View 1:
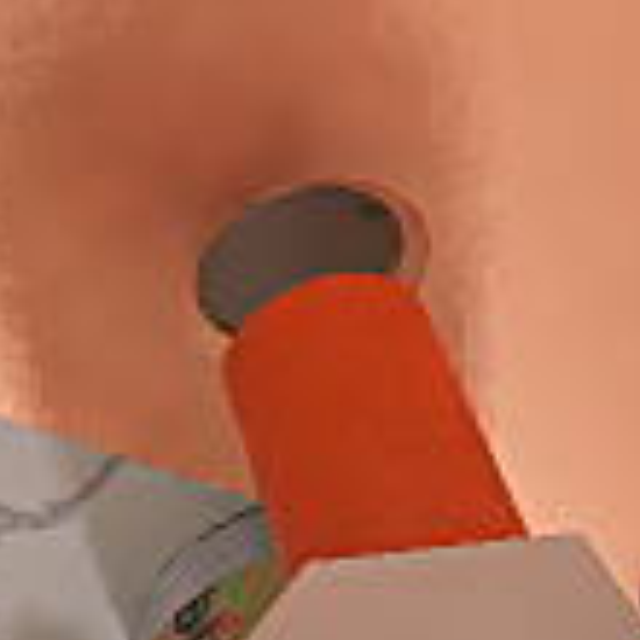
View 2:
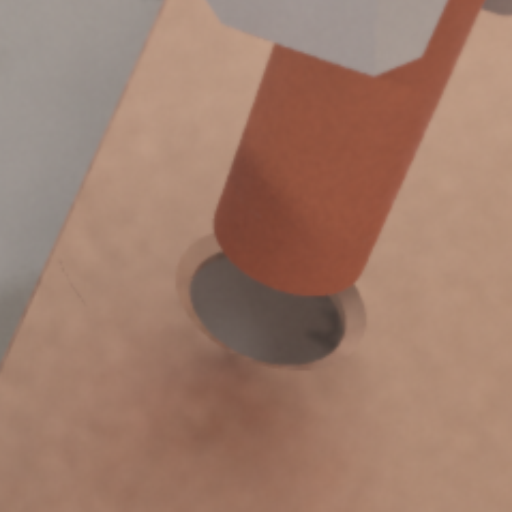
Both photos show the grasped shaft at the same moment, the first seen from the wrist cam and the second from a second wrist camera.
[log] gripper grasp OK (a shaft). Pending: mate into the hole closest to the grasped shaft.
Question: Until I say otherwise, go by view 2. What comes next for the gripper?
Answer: It's lined up and straight, so guide it straight in.
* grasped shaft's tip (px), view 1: (327, 350)
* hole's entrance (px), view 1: (306, 278)
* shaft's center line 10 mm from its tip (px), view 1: (369, 457)
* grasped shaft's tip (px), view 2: (290, 239)
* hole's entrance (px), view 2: (272, 295)
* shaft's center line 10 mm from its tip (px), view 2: (322, 158)
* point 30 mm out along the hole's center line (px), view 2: (371, 46)
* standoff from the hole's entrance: 7.2 mm
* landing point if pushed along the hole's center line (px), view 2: (268, 292)
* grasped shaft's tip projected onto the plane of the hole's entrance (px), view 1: (300, 281)
